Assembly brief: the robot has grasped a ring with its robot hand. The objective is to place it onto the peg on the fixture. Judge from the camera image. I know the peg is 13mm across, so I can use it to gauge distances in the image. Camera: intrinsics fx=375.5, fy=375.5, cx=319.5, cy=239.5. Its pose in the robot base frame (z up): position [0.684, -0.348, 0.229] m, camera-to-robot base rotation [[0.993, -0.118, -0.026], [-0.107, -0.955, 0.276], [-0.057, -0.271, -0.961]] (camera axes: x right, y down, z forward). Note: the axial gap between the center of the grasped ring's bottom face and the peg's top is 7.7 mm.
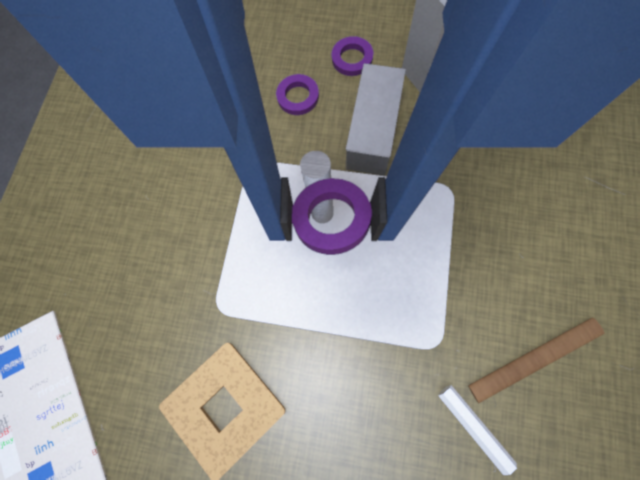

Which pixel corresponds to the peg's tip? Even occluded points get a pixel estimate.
(315, 164)

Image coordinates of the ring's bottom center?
(332, 219)

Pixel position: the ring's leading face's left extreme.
(294, 224)

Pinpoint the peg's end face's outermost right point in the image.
(330, 162)

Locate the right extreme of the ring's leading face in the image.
(370, 214)

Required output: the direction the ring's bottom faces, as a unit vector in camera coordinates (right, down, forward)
[0.10, 0.40, 0.91]

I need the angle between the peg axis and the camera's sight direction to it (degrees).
27

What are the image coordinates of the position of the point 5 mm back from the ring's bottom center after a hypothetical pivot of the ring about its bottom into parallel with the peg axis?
(331, 214)

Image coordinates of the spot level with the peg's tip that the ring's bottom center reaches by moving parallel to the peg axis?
(332, 225)

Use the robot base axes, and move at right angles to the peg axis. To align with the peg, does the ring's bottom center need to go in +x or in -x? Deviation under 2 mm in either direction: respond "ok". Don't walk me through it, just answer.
-x

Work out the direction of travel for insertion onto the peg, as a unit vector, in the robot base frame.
[0.00, 0.00, -1.00]

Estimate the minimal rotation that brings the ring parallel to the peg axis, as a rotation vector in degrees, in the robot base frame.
[8, 2, 0]

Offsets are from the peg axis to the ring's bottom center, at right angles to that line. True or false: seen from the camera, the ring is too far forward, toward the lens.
True

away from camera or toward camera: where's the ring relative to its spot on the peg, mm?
toward camera, 28 mm

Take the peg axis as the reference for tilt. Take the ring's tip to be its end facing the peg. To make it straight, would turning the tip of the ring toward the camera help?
No
